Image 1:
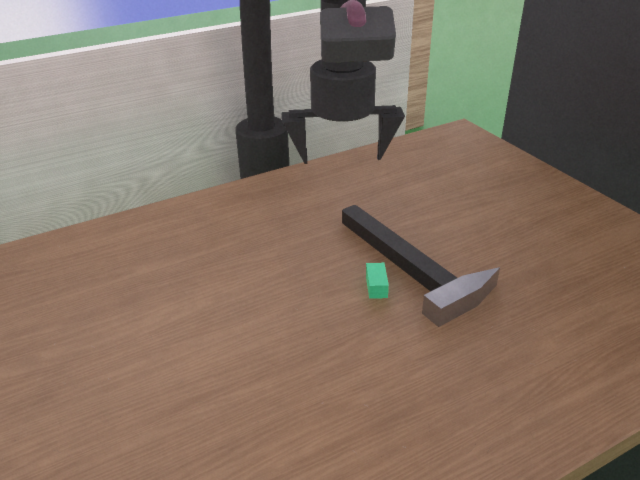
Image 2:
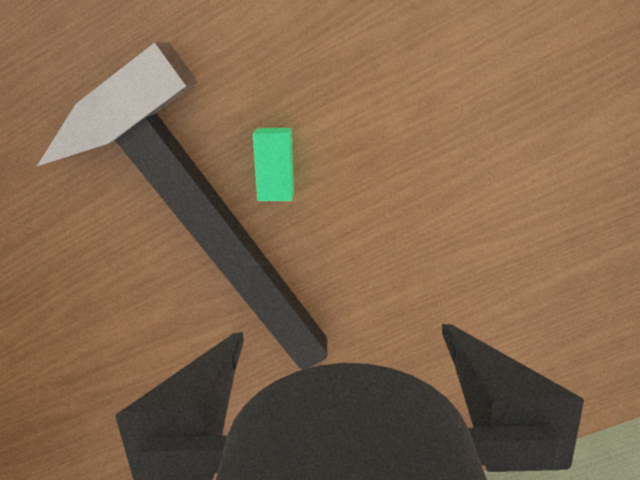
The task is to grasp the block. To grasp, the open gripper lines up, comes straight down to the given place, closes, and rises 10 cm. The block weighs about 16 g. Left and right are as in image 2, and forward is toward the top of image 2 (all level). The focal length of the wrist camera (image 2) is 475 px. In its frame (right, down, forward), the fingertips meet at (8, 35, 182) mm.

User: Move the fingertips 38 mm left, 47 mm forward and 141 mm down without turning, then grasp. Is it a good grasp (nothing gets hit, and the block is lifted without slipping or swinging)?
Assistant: Yes

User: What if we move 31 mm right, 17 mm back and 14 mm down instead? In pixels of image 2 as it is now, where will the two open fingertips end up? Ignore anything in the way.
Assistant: (324, 353) and (505, 346)
